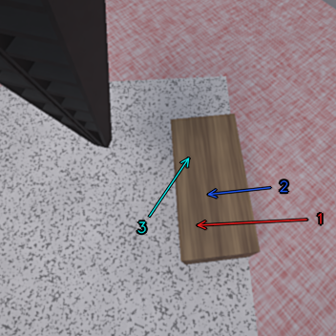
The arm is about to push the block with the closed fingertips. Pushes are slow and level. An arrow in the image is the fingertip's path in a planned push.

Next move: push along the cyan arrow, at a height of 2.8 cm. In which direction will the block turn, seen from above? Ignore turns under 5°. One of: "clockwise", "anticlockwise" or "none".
clockwise
